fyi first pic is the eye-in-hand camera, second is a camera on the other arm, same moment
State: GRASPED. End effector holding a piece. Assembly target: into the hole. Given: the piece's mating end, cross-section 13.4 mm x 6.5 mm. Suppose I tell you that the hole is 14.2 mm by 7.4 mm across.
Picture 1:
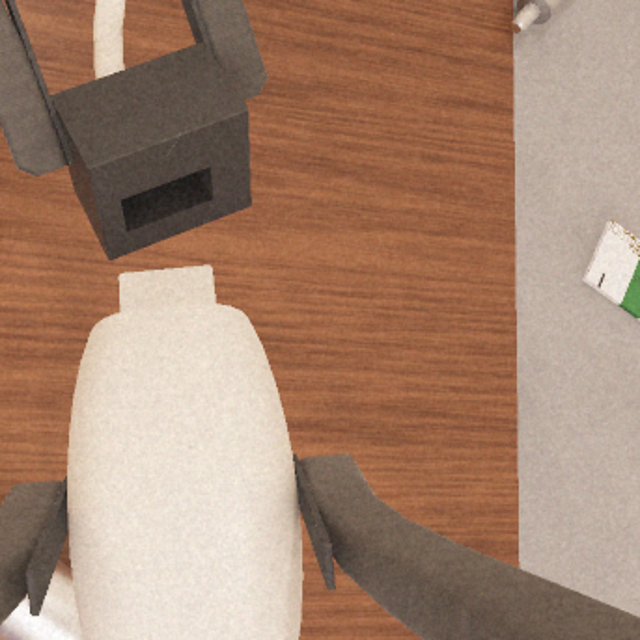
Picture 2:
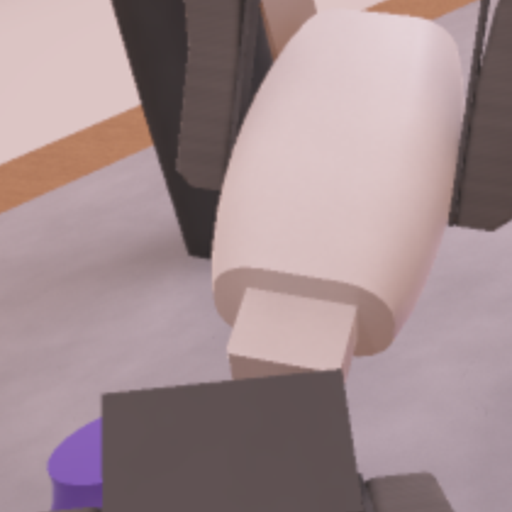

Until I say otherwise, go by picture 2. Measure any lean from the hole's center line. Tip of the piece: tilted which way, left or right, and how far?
19.6° to the left
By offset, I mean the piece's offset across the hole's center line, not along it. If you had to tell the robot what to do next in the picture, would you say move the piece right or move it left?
I'd say move it left.
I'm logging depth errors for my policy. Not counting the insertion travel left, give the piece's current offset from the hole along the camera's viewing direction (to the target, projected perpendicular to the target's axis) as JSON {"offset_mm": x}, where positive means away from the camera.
{"offset_mm": 4.9}
